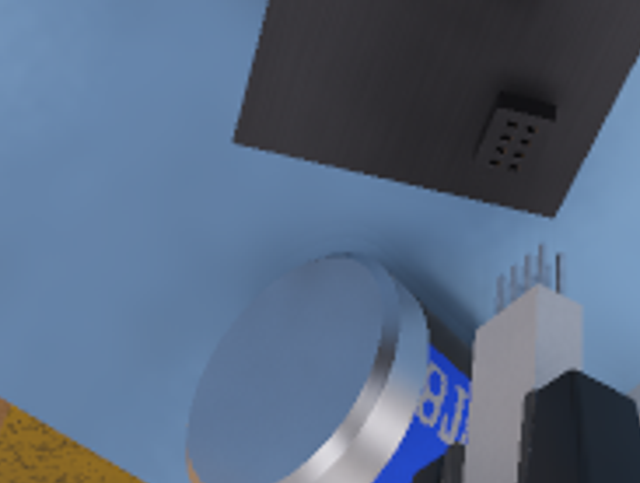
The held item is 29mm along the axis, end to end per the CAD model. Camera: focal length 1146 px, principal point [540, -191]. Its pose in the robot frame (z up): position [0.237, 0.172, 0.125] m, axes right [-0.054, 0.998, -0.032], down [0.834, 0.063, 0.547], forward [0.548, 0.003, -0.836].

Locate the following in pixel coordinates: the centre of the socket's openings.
[512, 147]
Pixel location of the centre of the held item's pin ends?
[531, 266]
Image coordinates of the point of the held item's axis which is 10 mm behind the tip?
[527, 349]
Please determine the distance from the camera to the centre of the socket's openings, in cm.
15.3 cm
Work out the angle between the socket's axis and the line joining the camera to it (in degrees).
49.7
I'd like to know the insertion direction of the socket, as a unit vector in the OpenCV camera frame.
[0.03, -0.55, 0.84]
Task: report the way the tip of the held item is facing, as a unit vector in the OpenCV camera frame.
[0.03, -0.55, 0.84]
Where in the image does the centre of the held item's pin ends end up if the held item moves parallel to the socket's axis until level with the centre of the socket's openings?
[537, 131]
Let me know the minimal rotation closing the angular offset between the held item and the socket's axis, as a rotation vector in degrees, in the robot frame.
[0, 0, 0]
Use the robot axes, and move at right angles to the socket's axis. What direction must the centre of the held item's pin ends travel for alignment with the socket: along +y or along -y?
-y
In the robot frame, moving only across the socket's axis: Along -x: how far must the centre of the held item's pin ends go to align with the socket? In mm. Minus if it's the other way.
-3.3
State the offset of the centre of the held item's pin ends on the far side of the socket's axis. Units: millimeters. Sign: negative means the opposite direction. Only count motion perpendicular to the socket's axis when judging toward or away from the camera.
-3.3
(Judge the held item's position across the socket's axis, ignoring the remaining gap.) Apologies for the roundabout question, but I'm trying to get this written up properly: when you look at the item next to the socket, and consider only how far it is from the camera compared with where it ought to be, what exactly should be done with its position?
Move it farther from the camera
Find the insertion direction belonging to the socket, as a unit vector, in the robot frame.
[0.00, 0.00, -1.00]
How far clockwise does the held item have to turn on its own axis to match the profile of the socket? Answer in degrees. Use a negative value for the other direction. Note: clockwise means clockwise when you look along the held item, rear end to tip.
-19.9
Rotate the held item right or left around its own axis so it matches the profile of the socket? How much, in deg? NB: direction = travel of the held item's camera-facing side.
19.9° left
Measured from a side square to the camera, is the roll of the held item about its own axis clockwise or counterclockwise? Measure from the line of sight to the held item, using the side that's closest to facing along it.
clockwise
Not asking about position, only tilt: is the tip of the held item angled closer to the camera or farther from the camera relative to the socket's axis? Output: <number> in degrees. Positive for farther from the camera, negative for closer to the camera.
0.0
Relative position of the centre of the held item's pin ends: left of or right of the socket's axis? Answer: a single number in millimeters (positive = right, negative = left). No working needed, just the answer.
3.0
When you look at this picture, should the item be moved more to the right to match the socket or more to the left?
left
